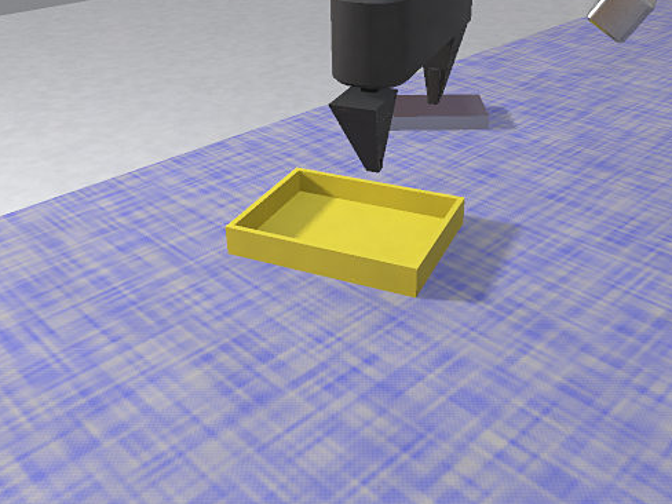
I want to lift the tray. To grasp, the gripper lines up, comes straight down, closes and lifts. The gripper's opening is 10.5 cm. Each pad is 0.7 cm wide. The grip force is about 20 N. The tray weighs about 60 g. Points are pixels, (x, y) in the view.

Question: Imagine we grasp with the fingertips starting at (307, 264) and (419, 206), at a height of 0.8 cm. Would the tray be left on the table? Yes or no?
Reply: Yes
